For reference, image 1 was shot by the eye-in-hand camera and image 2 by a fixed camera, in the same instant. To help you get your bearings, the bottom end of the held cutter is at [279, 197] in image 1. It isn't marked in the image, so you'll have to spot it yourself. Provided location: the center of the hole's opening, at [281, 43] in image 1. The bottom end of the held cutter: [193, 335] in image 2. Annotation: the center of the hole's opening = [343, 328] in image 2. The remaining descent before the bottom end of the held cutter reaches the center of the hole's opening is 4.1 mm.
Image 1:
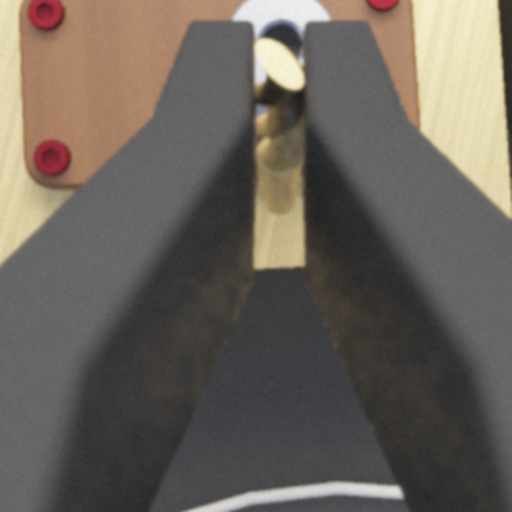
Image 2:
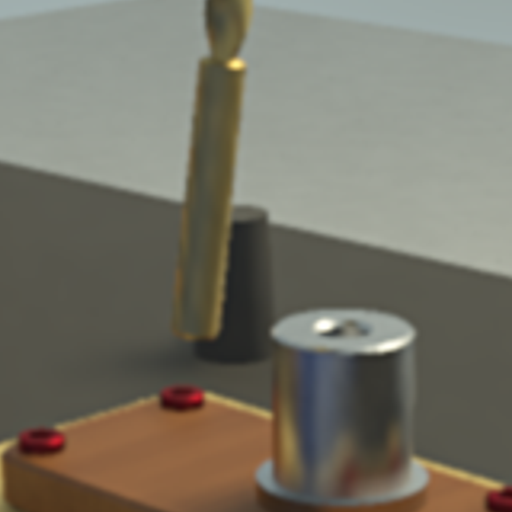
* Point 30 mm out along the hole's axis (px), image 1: [277, 5]
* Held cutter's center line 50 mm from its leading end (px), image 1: [279, 123]
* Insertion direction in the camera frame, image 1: [0.02, 0.07, 1.00]
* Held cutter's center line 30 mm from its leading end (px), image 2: [220, 85]
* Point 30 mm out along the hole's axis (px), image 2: [345, 93]
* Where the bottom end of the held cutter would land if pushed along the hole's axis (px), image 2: [194, 368]
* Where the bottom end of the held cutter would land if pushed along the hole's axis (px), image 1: [279, 197]

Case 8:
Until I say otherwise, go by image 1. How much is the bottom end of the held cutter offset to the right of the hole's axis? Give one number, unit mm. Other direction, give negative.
-0.2

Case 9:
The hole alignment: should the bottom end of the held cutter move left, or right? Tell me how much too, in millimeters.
Right, 0.2 mm

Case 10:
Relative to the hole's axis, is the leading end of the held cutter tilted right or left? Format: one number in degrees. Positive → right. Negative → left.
-1

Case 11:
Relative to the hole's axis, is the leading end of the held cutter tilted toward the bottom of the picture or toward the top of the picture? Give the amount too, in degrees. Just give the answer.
Down, 7 degrees

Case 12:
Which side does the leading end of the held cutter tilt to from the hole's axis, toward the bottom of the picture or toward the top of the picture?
Down

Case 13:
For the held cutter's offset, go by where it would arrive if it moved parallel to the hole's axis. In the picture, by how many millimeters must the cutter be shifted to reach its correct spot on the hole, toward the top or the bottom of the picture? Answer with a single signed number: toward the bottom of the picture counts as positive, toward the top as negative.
-24.4 mm
